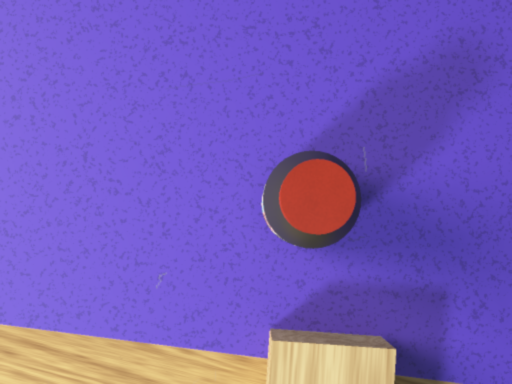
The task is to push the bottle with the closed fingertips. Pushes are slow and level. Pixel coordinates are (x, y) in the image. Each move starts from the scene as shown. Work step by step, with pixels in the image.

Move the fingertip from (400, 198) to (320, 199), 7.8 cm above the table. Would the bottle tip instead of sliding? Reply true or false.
Center of mass: (308, 201)
The push is 7.8 cm up, and the edge of the base is 2.0 cm past the center of mass.
Tipping takes table friction over about 0.3, and most tables have more.
Answer: true

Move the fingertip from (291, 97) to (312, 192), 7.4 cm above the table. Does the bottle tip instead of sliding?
Center of mass: (308, 201)
The push is 7.4 cm up, and the edge of the base is 2.0 cm past the center of mass.
Tipping takes table friction over about 0.3, and most tables have more.
Answer: Yes
